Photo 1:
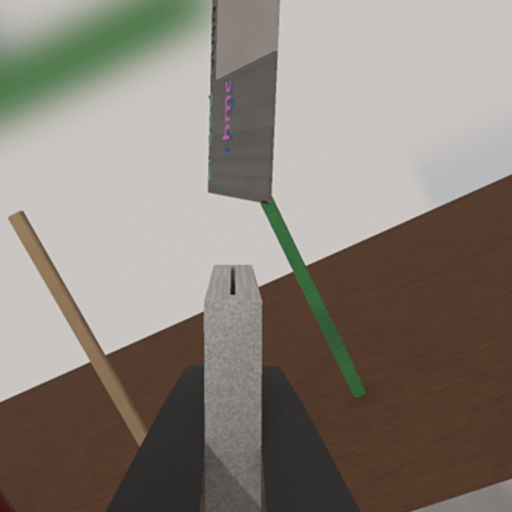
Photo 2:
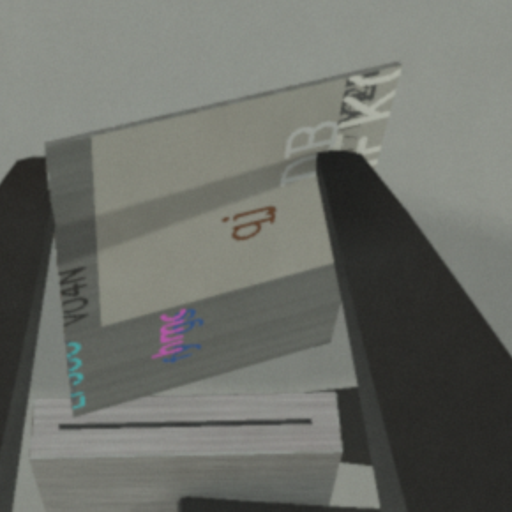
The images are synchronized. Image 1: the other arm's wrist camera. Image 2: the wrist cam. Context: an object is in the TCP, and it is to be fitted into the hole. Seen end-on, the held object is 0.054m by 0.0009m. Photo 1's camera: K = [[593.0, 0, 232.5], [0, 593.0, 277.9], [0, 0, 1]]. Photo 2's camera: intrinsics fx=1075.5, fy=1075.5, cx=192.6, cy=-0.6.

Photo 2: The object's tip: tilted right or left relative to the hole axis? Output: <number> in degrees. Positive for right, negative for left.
-2
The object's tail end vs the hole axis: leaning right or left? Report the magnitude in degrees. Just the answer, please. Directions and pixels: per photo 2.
Right, 2°
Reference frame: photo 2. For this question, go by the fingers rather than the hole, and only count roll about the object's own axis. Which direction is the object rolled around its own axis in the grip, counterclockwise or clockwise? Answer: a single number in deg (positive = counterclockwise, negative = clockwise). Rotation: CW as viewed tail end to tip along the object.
17
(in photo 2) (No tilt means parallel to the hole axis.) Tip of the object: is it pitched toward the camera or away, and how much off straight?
Toward, 2°
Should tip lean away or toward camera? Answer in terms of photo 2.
away
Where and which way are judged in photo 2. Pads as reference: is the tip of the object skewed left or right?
Left
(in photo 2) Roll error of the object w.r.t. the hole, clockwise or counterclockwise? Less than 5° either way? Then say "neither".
Counterclockwise
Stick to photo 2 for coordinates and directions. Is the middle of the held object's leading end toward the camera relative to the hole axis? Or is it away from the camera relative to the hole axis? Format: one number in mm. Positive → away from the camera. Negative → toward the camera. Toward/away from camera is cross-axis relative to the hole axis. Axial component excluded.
0
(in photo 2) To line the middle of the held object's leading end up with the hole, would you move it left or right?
Left
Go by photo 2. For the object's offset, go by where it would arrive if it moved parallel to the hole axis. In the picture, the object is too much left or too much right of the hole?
Too much right
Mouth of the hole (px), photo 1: [233, 278]
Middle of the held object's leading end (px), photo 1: [234, 197]
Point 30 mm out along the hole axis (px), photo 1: [233, 169]
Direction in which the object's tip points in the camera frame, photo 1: [-0.03, 0.98, 0.18]
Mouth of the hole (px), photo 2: [185, 424]
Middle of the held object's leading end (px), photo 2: [205, 377]
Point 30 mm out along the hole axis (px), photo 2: [183, 362]
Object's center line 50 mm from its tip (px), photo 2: [217, 239]
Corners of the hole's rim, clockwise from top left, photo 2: [63, 423], [306, 418], [307, 424], [62, 429]
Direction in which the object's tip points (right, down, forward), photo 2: [-0.03, 0.71, 0.71]
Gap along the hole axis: 22 mm
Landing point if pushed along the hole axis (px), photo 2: [205, 421]
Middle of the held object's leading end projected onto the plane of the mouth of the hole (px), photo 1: [234, 280]
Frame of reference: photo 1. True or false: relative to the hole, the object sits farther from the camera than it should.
False
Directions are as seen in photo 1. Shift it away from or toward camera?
Away
